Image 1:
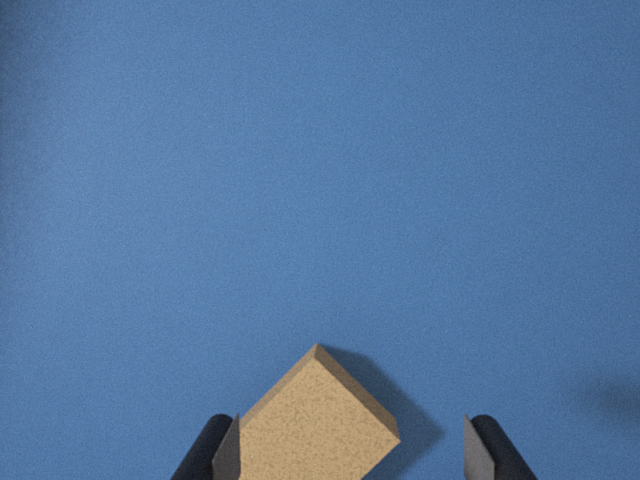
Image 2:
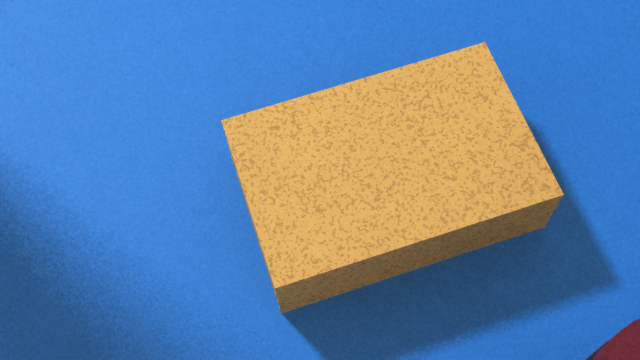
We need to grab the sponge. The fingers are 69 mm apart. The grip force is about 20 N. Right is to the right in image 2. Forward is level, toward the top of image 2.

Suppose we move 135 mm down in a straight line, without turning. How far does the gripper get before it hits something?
All the way
